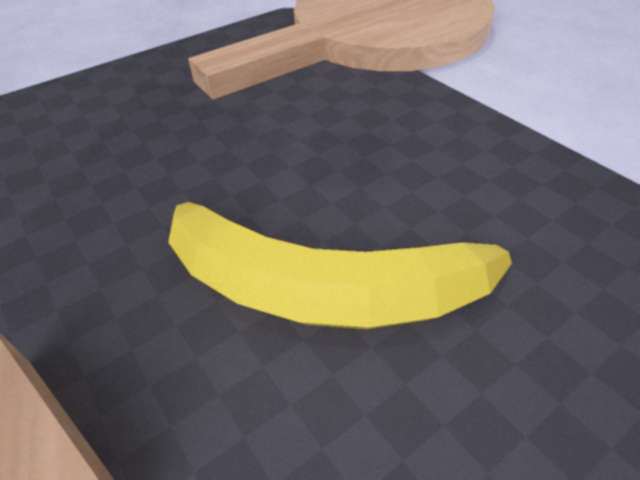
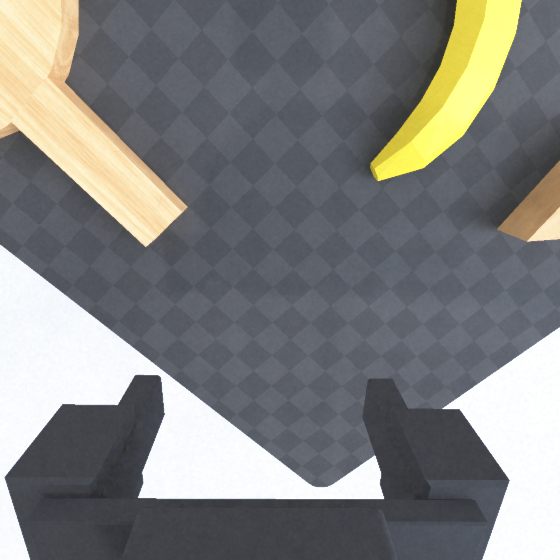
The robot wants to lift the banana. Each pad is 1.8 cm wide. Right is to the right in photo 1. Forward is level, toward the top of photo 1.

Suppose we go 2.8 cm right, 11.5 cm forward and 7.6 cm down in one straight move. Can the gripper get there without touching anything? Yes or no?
Yes
